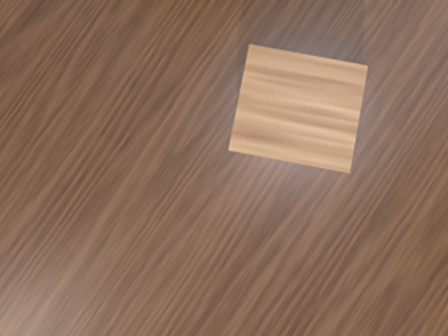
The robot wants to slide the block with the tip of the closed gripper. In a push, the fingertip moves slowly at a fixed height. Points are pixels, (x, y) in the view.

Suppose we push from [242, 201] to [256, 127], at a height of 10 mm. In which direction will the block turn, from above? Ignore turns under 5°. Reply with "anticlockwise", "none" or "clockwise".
clockwise
